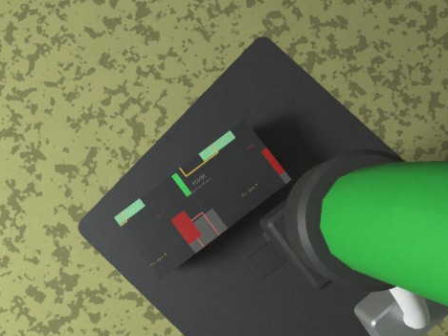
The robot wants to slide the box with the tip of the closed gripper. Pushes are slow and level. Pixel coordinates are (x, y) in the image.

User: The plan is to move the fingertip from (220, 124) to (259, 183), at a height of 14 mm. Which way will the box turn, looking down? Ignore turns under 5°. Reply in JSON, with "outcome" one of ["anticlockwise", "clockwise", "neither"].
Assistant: {"outcome": "clockwise"}
